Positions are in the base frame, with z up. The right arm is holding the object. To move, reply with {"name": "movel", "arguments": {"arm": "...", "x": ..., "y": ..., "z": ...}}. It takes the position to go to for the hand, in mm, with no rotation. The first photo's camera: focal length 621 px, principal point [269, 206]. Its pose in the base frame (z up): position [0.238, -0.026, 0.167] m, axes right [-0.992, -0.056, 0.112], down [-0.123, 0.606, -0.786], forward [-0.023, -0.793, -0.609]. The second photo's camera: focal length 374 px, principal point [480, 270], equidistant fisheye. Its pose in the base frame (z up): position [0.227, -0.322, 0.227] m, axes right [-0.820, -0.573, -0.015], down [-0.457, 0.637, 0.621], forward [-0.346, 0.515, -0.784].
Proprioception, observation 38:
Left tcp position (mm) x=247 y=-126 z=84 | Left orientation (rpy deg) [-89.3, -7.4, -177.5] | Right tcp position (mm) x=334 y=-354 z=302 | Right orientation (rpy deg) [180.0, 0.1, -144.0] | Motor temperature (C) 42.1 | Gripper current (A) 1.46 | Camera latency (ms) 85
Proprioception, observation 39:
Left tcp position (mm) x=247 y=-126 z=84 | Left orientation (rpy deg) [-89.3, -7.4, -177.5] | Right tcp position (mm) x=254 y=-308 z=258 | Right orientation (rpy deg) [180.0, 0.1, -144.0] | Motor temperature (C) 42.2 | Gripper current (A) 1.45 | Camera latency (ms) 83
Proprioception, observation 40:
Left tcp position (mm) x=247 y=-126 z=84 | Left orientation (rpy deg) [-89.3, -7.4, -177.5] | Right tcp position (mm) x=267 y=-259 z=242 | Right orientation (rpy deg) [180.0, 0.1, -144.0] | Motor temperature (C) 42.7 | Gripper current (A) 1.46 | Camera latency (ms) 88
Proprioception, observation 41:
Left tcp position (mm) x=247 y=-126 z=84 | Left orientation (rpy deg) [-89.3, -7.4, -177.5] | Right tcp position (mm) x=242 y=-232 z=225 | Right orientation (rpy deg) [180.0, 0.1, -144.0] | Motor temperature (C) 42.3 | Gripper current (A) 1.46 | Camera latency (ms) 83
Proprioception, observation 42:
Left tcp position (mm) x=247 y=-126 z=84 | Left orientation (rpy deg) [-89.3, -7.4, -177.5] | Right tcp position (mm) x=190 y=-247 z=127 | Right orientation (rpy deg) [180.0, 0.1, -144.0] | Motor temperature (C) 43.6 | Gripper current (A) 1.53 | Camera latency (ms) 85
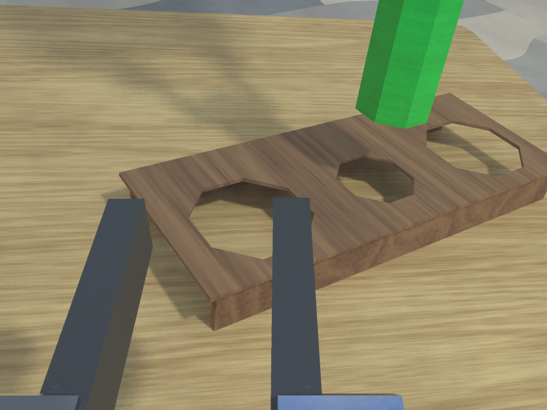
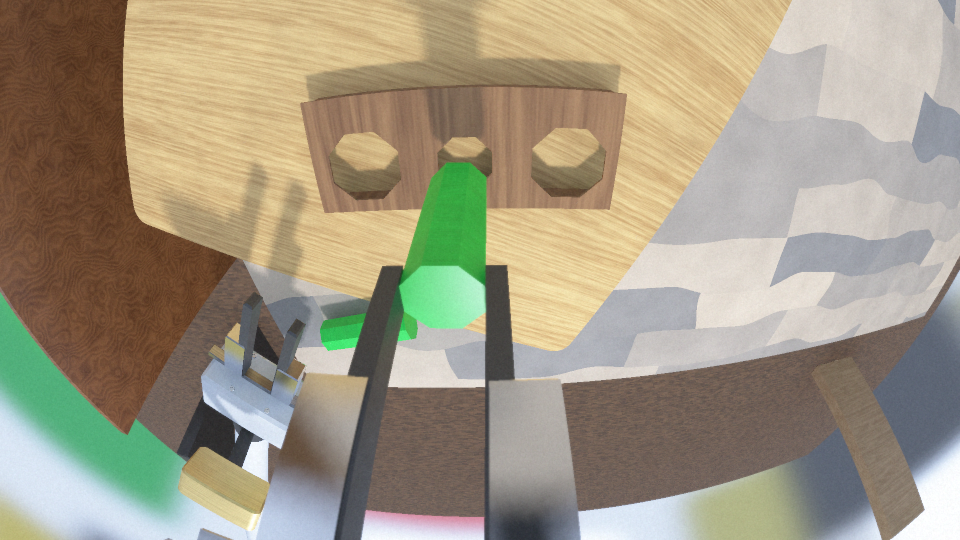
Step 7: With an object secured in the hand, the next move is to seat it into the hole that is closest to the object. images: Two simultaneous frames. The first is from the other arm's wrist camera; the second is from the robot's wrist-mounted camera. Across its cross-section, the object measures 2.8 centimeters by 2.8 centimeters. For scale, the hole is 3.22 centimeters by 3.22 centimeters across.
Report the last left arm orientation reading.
[-89.3, -7.4, -177.5]

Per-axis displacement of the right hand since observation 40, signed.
x=-77 y=12 z=-115

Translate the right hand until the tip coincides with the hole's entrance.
{"name": "movel", "arguments": {"arm": "right", "x": 189, "y": -248, "z": 93}}
